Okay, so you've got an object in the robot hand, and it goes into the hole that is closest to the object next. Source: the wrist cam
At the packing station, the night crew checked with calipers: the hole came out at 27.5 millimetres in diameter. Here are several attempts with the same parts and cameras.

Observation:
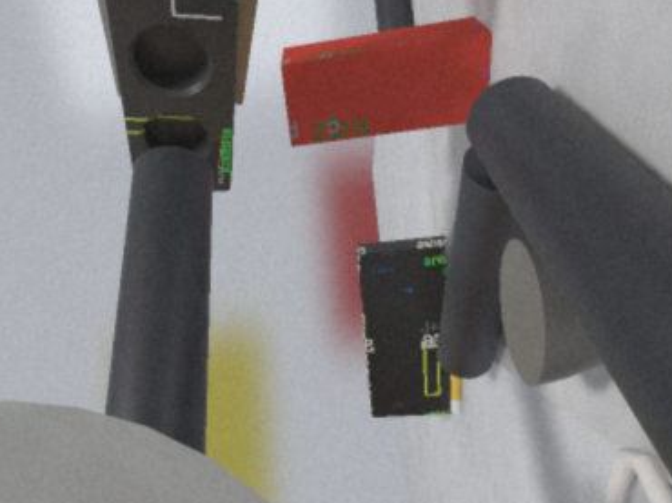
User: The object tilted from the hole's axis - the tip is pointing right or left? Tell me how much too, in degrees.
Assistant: Left, 3°

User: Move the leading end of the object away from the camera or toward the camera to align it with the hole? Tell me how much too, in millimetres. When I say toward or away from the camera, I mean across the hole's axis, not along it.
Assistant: Toward, 8 mm

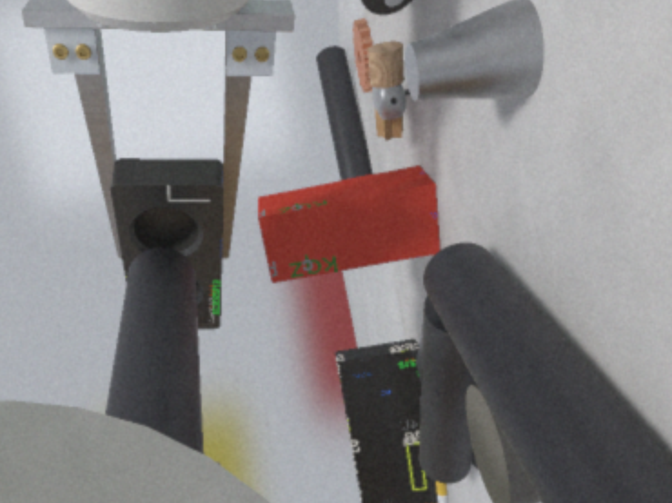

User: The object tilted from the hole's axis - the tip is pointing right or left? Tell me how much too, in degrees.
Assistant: 0°

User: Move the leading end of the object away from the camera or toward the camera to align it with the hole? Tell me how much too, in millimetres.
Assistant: Toward, 3 mm
